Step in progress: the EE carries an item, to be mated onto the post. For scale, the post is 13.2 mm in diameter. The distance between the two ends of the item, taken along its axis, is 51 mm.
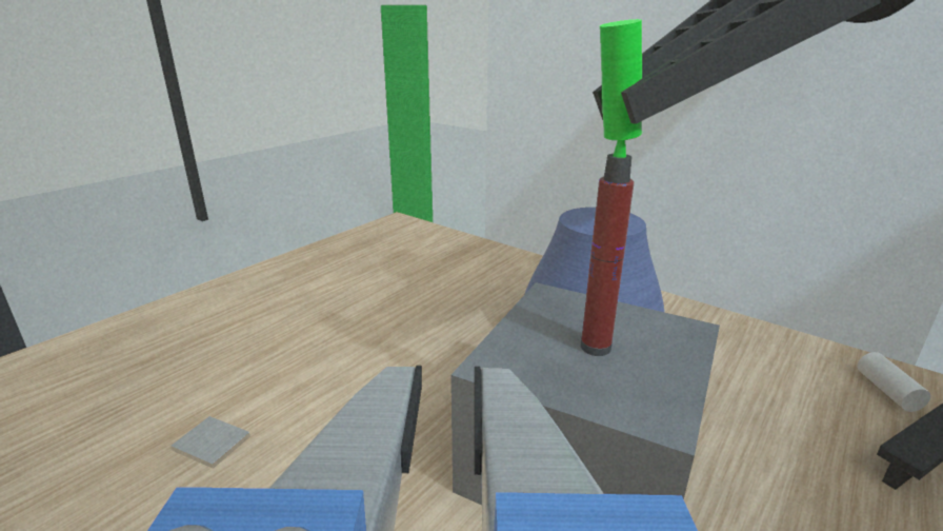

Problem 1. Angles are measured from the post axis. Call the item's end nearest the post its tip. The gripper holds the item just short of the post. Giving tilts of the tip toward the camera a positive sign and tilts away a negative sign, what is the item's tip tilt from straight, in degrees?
-5°

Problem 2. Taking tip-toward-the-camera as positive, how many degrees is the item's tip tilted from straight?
-5 degrees

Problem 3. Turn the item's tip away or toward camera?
toward

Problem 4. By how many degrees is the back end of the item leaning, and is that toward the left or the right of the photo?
8°, toward the left.

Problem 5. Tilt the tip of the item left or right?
Left
